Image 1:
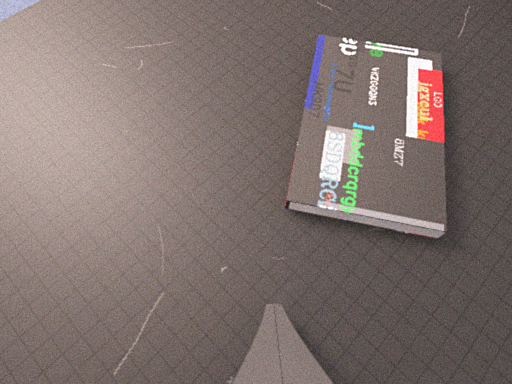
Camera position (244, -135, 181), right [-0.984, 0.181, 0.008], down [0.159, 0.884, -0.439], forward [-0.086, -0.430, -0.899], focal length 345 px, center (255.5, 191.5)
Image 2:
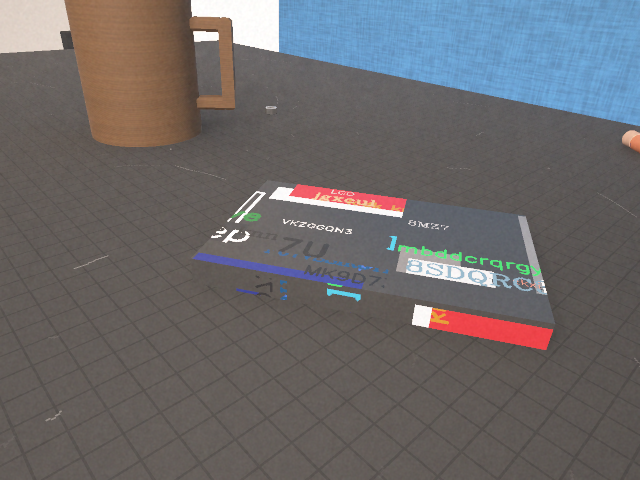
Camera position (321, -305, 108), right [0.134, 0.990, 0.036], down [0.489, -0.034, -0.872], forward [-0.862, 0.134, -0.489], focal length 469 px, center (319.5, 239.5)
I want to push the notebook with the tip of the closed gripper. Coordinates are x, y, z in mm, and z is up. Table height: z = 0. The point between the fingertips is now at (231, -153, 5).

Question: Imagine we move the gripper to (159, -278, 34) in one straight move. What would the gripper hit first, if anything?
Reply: Nothing

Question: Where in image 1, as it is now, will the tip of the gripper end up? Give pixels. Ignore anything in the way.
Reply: (352, 63)

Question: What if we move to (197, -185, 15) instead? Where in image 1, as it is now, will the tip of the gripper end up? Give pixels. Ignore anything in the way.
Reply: (327, 234)

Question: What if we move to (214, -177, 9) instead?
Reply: (297, 259)

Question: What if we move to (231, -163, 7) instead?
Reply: (269, 293)

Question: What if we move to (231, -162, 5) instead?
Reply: (270, 296)
